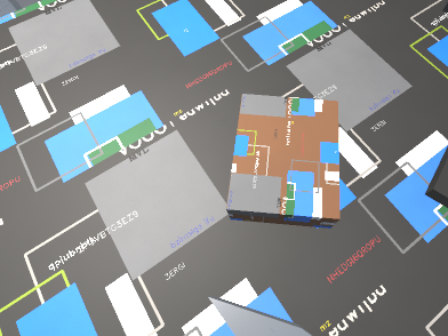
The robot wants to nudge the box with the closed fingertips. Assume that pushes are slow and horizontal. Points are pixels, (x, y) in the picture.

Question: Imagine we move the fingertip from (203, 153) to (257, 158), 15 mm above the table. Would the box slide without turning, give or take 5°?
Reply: Yes.

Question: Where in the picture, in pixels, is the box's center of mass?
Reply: (285, 159)

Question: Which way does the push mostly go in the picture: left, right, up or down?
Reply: right
